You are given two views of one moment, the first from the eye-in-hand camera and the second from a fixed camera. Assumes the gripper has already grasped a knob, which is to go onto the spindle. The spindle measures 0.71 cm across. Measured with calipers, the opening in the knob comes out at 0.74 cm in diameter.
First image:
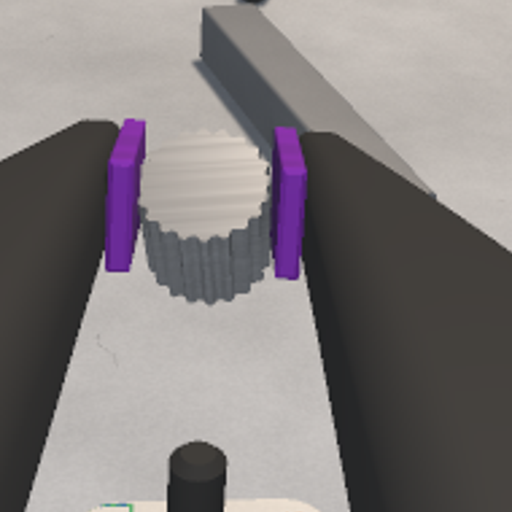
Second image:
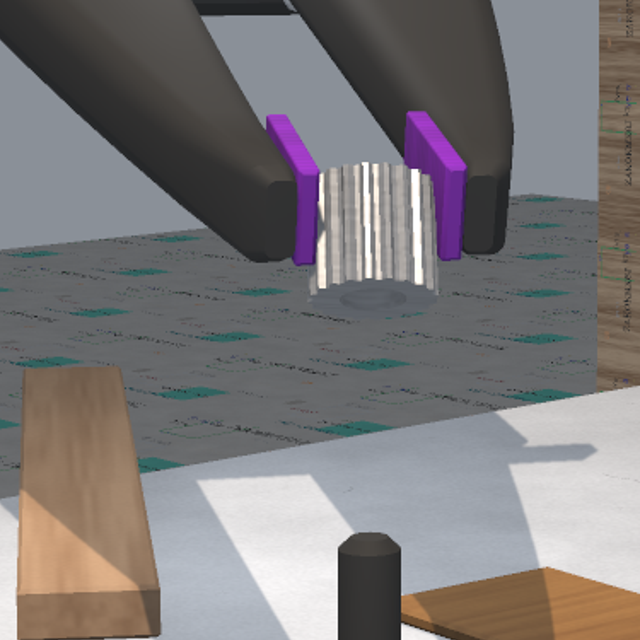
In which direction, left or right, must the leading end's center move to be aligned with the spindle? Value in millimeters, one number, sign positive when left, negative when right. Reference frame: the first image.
0
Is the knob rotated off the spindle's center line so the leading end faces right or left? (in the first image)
right
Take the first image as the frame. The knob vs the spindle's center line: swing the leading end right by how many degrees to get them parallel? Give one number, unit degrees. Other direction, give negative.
-4
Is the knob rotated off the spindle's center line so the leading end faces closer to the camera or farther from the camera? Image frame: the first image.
farther
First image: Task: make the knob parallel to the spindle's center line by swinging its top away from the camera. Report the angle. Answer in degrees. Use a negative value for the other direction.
+27
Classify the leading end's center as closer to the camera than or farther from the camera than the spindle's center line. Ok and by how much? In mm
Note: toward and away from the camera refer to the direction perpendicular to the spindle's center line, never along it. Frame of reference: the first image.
3 mm farther
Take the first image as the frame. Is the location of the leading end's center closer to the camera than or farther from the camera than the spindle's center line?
farther
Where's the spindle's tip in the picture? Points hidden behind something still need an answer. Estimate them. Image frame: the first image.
(198, 452)
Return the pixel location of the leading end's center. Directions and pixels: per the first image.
(209, 249)
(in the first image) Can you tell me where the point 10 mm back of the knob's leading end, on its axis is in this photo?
(205, 200)
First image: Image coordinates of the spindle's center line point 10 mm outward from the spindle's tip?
(202, 385)
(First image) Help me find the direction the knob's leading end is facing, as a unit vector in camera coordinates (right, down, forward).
[-0.03, 0.58, 0.81]
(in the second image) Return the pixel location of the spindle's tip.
(369, 536)
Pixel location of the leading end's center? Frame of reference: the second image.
(373, 299)
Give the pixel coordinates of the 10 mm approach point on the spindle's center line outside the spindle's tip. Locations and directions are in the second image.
(368, 447)
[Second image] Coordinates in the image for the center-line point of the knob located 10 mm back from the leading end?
(370, 213)
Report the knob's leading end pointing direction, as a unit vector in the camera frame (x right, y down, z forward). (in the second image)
[0.03, 0.94, -0.34]
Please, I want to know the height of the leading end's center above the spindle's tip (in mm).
27
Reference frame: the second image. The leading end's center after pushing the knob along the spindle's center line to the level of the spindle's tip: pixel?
(374, 542)
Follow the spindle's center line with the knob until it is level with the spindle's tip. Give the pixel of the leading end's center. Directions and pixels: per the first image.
(199, 437)
